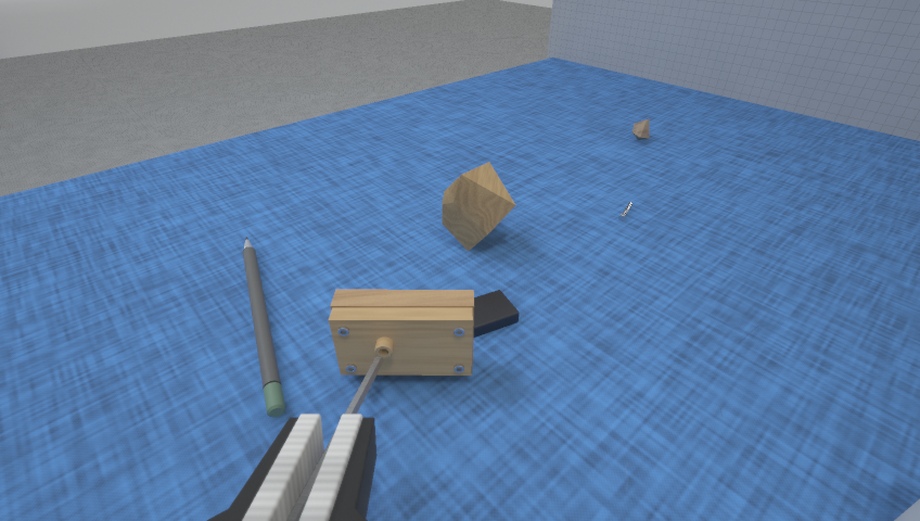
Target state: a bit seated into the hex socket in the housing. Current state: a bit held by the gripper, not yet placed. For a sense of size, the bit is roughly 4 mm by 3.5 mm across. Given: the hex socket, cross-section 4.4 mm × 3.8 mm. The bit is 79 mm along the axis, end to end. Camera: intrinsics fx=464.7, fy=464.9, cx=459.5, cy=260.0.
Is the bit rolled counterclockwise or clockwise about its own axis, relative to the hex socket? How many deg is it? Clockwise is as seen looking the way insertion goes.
Hard to tell from this view: probably between 27 deg clockwise and 11 deg counterclockwise. A closer look or another angle would help.
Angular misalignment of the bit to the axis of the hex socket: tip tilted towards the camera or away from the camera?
Away
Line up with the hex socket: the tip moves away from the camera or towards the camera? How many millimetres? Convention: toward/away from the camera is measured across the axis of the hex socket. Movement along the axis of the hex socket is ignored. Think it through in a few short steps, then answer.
Tip at (379, 360), hex socket at (383, 351)
Gap along the axis ≈ 4.7 mm
Pushed straight in, it lands at (380, 351)
Its miss has a component of 0.0 px towards the camera
Scale that way ≈ 1.65 px/mm
Offset = 0.0 / 1.65 = 0.0 mm
Final answer: 0.0 mm
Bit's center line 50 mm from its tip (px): (333, 446)
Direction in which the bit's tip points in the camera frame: [0.12, -0.32, 0.94]
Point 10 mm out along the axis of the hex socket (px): (380, 370)
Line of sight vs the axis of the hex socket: 48 deg
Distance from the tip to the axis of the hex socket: 1.2 mm
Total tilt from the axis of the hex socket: 19 deg
